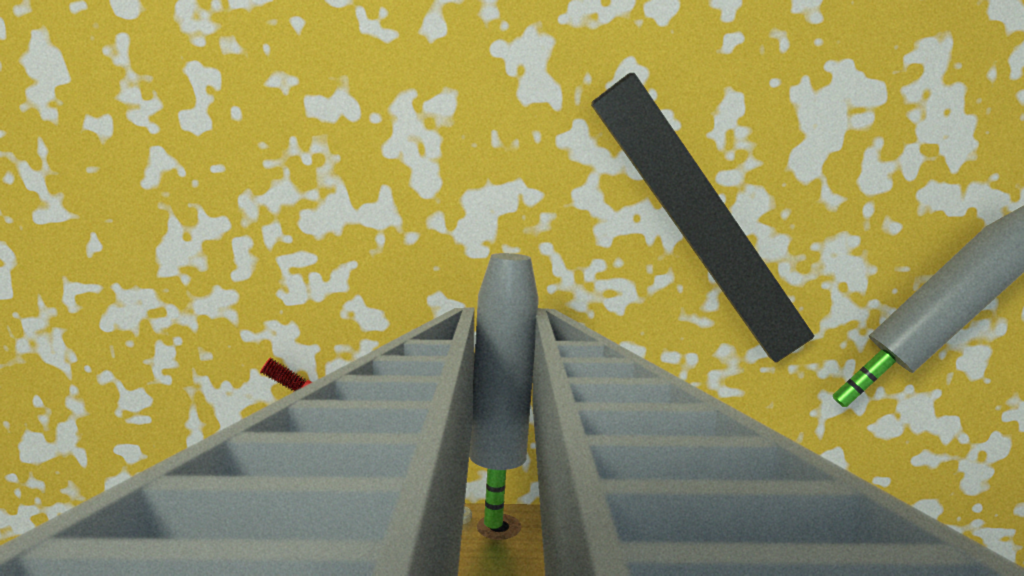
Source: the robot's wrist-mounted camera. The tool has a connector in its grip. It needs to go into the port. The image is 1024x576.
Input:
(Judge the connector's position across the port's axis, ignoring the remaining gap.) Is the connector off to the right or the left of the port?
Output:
It's off to the left.
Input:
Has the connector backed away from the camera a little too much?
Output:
No
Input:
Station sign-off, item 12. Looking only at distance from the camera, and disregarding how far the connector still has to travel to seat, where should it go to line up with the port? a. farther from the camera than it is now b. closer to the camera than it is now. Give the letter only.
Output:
a
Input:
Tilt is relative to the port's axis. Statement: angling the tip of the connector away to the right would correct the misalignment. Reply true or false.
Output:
true
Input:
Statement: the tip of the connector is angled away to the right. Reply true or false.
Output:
false
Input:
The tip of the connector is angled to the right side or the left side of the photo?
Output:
It is angled to the left side.
